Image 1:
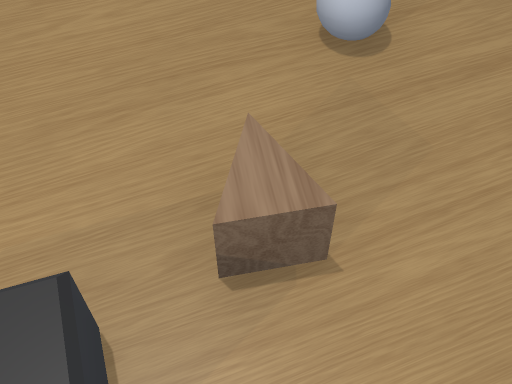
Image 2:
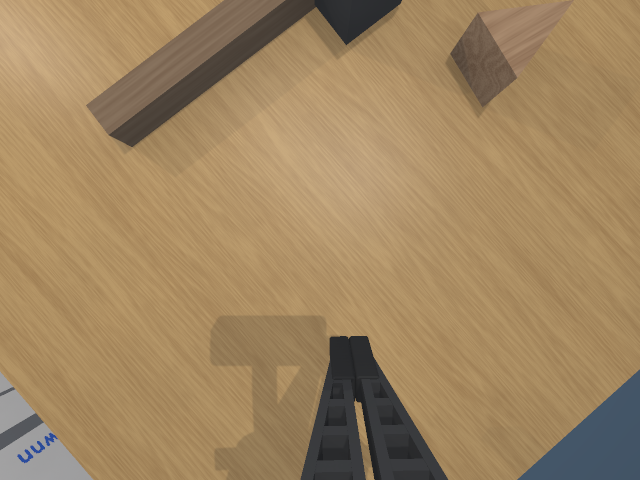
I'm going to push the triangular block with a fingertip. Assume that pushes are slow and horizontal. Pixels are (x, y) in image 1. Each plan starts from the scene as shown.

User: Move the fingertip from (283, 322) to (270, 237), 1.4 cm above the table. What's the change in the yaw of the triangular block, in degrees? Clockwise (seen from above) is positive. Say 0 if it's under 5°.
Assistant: 0

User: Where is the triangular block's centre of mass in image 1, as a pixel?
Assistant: (265, 207)

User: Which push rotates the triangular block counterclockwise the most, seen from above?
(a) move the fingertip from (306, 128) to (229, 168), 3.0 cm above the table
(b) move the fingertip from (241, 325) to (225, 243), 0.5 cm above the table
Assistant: (a)
